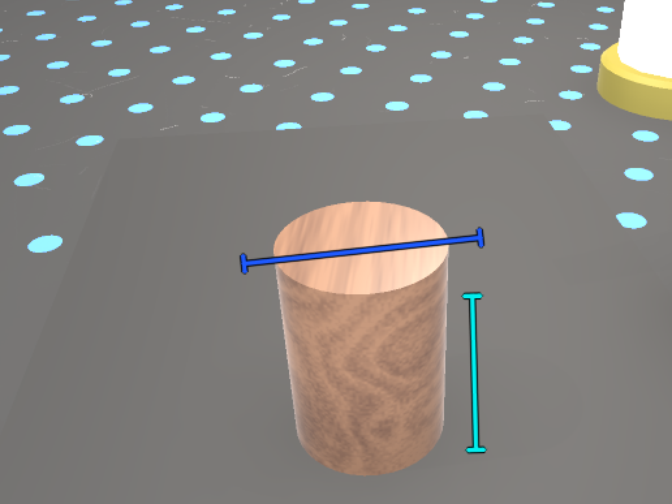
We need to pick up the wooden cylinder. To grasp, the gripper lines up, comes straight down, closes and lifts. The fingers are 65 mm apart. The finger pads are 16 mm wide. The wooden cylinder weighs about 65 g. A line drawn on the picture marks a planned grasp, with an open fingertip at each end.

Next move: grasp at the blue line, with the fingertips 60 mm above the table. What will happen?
It's held firmly, and lifts cleanly.
